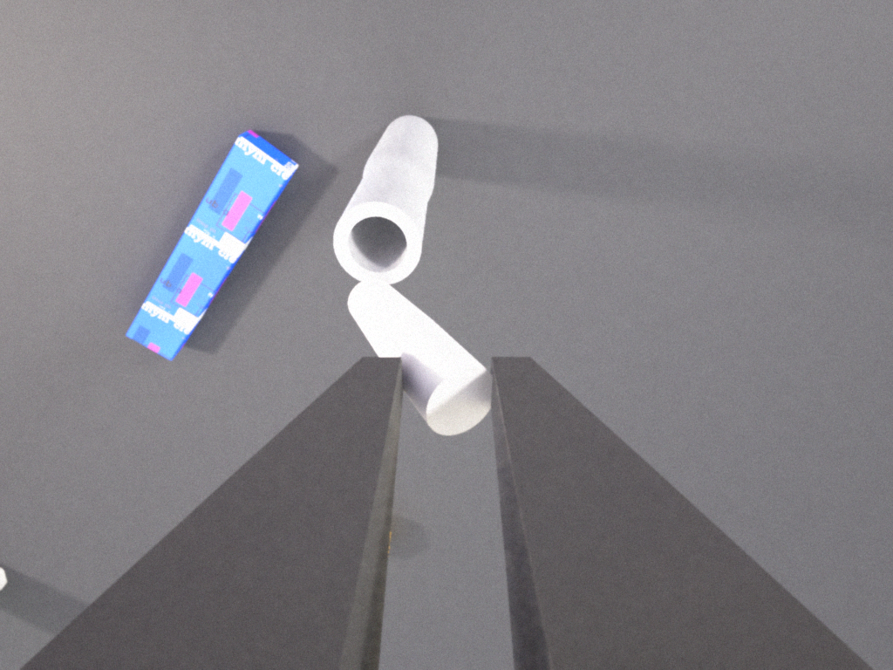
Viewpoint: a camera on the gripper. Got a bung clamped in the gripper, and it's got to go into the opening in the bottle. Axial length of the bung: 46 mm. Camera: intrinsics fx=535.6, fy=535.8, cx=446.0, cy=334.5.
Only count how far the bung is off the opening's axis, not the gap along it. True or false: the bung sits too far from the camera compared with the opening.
True

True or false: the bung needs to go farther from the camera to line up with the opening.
False

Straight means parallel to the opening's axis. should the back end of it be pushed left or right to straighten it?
left

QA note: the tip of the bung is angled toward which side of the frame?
Left
